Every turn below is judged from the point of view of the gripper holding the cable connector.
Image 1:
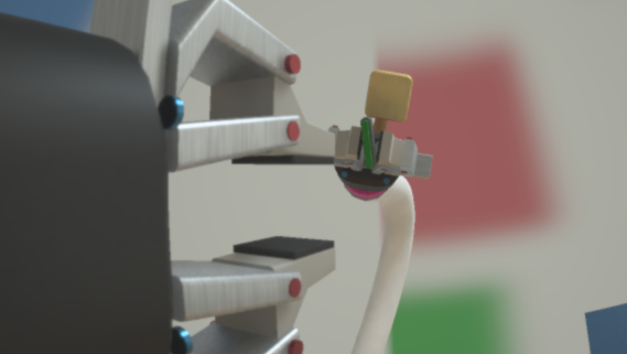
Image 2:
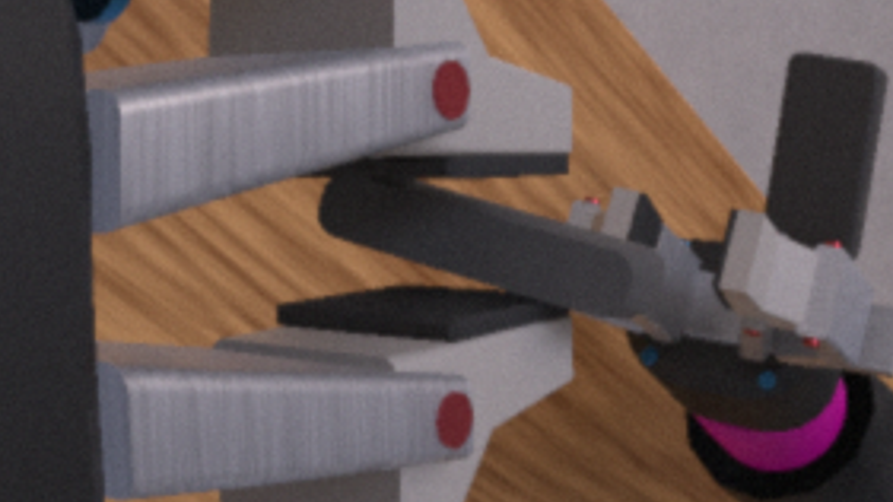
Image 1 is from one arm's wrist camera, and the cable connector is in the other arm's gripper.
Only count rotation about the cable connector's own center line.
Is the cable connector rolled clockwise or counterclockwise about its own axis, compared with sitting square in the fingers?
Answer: clockwise
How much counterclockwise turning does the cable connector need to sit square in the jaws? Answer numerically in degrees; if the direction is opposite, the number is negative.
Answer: 15
